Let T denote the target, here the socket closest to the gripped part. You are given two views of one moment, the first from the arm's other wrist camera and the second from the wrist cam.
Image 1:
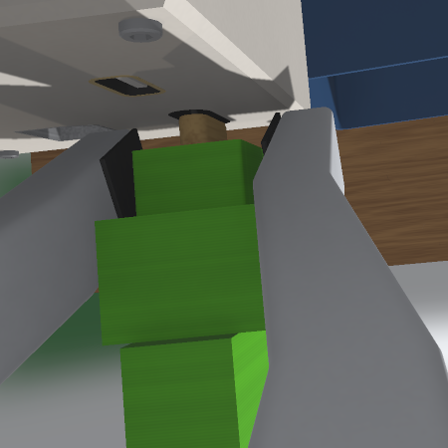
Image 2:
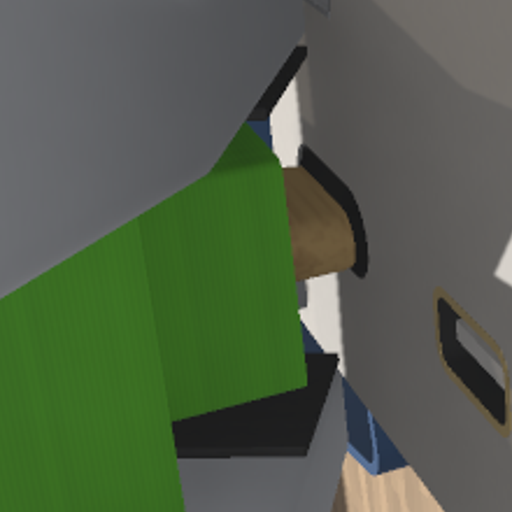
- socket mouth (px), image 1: (200,118)
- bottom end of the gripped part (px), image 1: (203,120)
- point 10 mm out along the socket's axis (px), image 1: (205,170)
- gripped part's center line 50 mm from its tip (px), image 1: (224,392)
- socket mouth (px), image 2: (330,208)
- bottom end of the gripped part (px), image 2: (325,214)
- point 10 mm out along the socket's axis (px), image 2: (211,234)
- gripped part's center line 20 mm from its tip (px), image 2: (77,268)
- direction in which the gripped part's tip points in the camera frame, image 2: [0.89, -0.20, 0.41]
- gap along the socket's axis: 0.5 mm
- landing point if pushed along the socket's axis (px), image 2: (331,213)
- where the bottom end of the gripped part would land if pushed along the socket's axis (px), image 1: (203,118)

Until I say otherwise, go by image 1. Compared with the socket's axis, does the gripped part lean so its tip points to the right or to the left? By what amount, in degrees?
0°

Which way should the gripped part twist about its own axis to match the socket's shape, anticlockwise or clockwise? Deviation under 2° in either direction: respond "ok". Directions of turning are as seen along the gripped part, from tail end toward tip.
ok

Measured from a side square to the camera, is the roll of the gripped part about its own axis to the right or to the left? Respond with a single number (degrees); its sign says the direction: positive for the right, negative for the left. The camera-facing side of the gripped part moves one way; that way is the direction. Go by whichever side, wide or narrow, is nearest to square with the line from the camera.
-19

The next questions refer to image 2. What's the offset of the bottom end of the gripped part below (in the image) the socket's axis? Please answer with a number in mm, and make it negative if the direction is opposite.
0.4
